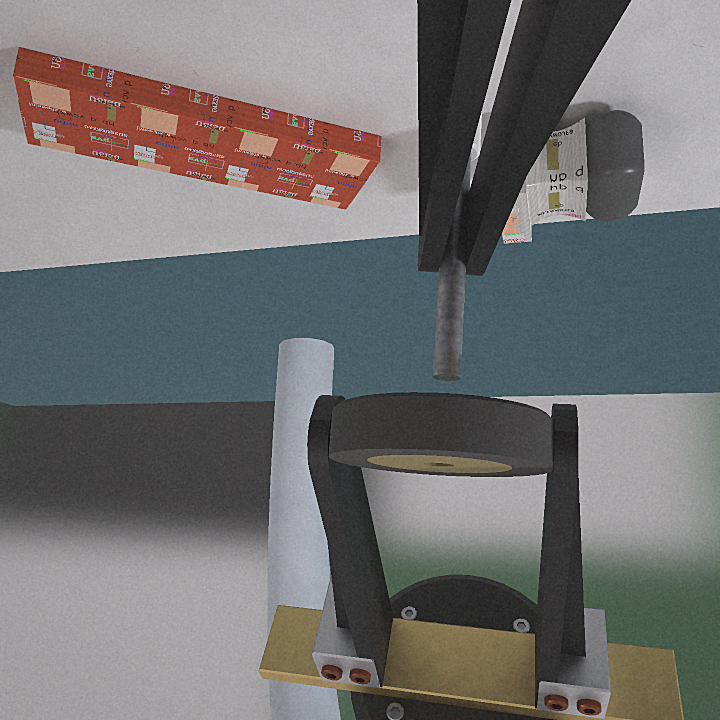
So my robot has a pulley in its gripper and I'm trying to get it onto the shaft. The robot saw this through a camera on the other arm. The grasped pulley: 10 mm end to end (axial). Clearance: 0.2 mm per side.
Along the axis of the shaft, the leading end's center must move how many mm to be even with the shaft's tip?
8.2 mm
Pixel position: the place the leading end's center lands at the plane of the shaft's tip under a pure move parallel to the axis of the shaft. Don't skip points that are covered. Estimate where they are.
(443, 373)
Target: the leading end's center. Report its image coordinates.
(440, 414)
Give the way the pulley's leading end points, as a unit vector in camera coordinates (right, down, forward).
[0.07, -0.97, 0.24]
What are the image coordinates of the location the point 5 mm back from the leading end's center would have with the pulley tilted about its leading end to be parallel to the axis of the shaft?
(439, 440)
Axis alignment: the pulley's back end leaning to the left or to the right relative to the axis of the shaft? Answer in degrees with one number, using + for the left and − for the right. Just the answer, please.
-0.8
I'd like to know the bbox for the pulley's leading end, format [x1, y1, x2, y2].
[333, 391, 552, 432]
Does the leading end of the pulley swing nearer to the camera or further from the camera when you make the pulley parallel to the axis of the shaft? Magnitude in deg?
0.7° further
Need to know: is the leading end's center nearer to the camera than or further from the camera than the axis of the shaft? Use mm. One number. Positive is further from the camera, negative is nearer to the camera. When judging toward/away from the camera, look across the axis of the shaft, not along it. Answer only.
-2.8
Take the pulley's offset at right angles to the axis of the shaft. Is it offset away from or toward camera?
Toward
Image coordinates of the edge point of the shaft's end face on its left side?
(432, 376)
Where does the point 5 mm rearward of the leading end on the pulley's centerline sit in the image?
(439, 440)
